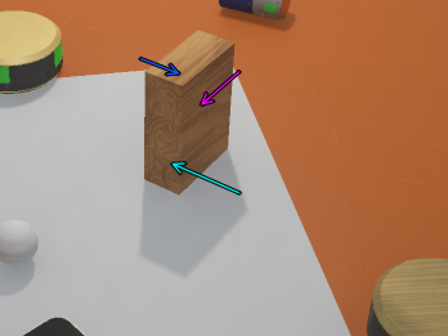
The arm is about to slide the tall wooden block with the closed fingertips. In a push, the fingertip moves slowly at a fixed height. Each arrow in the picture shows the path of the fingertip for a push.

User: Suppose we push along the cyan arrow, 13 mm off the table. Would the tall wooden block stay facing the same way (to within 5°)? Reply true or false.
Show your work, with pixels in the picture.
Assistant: The push goes from (239, 192) to (172, 164).
In the picture, it goes mostly left.
The center of mass is at (188, 112). Projected to the push's height, it's at (187, 150).
The push's line passes below the center of mass.
Pushing left, below the center of mass, turns it clockwise.
Answer: false
